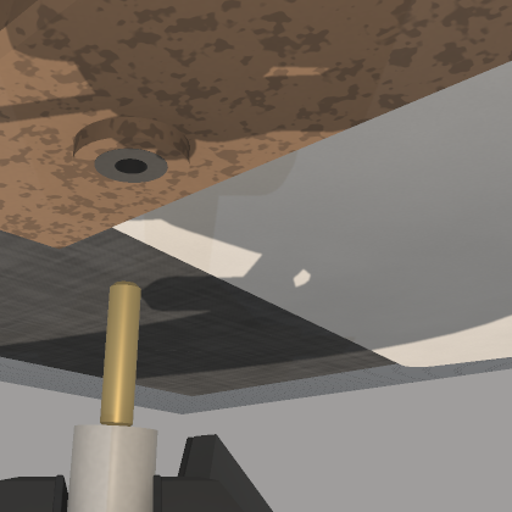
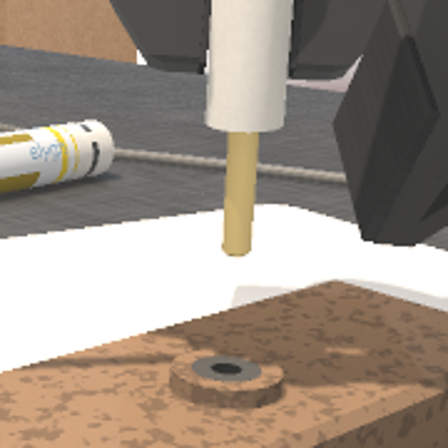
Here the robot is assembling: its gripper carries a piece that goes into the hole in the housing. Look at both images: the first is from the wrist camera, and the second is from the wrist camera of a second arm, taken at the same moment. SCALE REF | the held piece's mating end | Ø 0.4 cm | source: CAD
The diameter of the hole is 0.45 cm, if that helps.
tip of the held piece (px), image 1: (125, 284)
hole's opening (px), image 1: (131, 166)
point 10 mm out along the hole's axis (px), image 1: (128, 234)
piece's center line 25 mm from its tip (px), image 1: (111, 489)
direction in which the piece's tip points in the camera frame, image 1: [0.05, -0.95, 0.30]
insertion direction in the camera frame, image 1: [0.03, -0.93, 0.37]
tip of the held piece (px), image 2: (236, 254)
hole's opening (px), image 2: (226, 369)
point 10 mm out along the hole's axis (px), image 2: (232, 302)
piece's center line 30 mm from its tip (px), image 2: (250, 28)
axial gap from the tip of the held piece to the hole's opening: 17.0 mm
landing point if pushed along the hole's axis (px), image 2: (226, 368)
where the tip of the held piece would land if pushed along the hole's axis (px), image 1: (131, 165)
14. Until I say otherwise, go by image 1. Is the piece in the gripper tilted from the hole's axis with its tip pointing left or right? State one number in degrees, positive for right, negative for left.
1.2
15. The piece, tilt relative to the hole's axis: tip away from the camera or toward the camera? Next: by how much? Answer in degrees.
toward, 4.2 deg
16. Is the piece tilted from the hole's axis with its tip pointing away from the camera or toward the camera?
toward
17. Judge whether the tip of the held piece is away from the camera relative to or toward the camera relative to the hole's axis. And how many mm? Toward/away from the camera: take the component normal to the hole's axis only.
toward, 0.1 mm
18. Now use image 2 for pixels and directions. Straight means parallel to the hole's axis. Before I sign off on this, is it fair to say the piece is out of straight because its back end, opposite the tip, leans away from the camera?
No
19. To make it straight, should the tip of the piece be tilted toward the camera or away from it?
The tip should be tilted 4.2° toward the camera.
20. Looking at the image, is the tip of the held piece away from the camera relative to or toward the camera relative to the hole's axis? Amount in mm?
away, 0.1 mm
